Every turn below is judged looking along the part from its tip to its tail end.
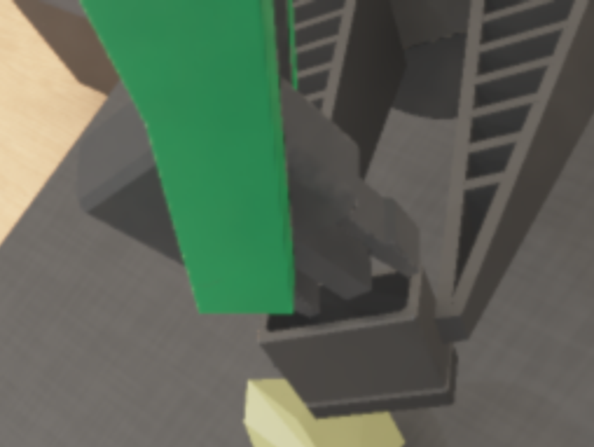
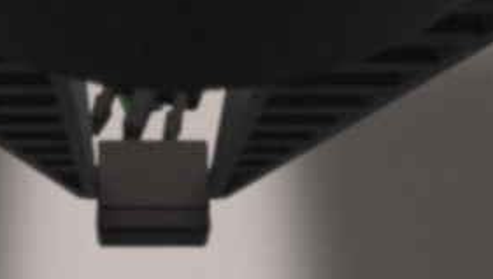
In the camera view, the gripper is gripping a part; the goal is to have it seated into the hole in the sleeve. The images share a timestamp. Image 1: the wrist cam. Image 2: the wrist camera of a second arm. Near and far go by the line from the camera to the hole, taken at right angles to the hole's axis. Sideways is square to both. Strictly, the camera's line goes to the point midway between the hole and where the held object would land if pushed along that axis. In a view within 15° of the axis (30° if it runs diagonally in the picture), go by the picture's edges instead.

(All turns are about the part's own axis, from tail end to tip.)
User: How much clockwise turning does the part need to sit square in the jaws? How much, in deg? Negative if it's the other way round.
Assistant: +10

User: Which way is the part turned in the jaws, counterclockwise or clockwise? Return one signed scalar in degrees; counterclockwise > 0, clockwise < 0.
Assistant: +10
